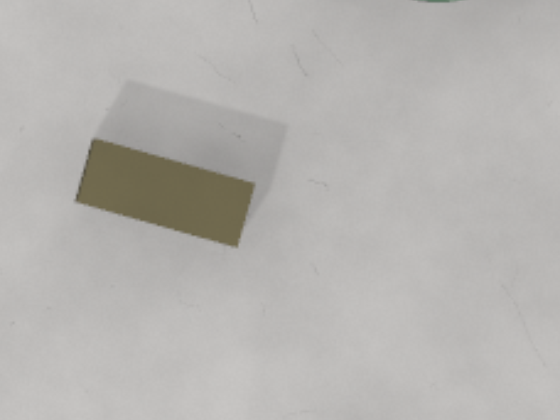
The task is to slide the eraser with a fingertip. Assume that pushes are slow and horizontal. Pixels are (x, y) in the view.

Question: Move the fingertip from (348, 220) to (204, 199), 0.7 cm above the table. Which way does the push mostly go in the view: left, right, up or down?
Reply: left

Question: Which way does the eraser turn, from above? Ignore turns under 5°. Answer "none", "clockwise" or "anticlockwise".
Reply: none
